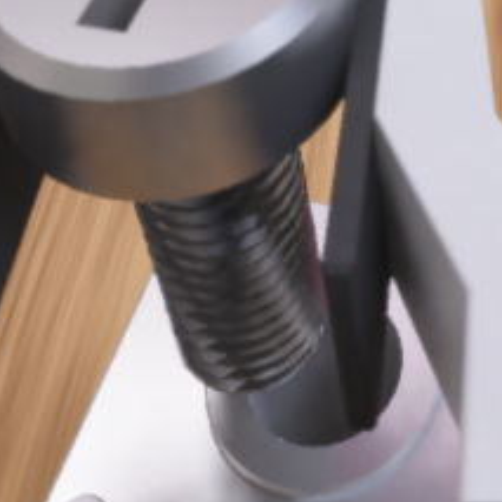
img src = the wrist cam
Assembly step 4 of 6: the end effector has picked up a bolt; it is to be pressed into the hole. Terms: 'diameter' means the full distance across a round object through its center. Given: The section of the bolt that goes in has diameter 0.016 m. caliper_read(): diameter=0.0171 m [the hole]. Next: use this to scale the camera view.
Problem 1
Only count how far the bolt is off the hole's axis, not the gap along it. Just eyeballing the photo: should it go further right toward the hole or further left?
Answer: It should go further right.

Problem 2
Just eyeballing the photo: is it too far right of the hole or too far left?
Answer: It's too far left.

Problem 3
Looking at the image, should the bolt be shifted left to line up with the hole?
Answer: No
